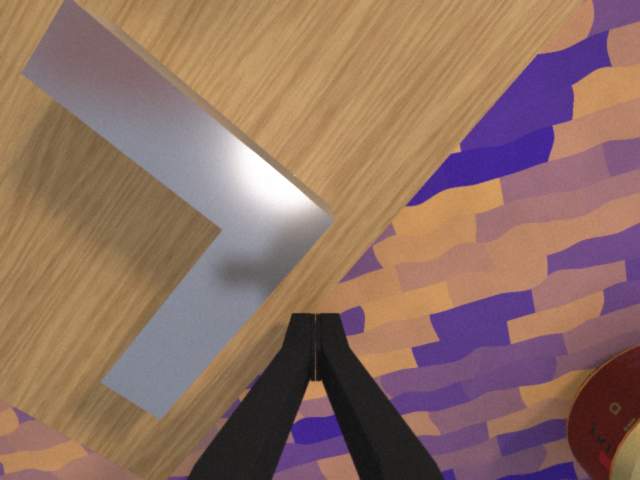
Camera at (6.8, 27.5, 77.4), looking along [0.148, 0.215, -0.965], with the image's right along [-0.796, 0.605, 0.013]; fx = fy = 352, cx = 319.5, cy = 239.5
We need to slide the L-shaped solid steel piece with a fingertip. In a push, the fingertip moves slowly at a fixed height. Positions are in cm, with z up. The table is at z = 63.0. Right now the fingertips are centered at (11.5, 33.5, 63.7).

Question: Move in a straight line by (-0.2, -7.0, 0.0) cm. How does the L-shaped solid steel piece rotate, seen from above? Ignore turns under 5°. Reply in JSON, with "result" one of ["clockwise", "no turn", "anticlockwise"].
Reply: {"result": "anticlockwise"}

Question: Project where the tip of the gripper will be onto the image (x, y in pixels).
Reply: (211, 196)

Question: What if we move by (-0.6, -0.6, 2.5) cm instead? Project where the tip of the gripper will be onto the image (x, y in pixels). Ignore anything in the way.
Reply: (317, 341)
